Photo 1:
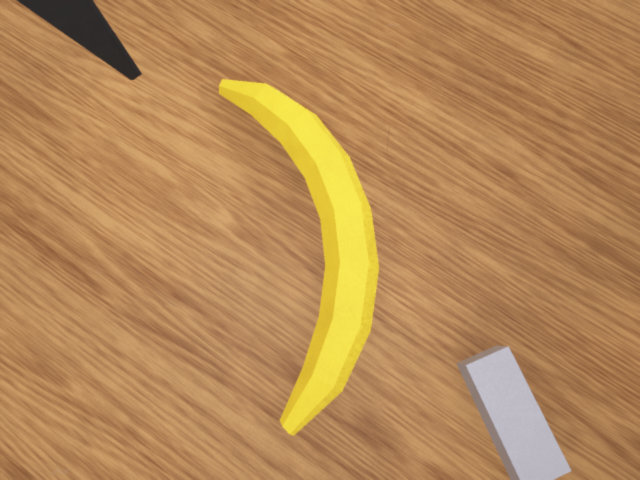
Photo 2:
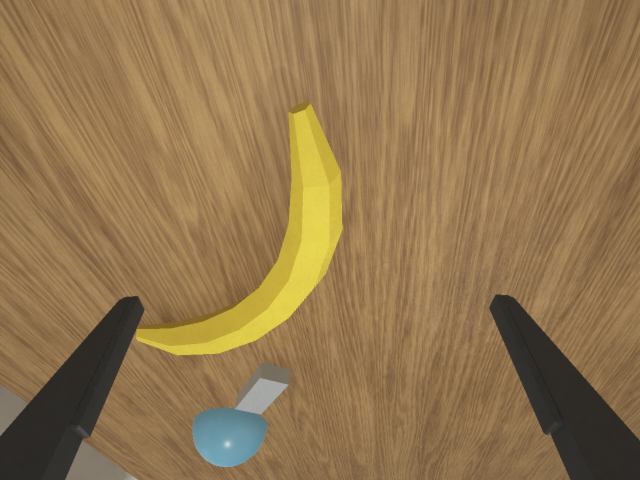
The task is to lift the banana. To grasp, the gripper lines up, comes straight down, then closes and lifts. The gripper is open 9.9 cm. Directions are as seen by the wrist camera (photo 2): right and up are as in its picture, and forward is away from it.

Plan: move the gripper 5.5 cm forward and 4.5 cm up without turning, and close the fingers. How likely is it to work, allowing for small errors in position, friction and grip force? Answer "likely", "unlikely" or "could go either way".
could go either way

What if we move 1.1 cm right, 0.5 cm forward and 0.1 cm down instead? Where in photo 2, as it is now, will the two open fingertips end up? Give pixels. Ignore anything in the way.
(188, 304) and (521, 302)

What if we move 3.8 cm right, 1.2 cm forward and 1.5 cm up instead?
(280, 247) and (594, 246)
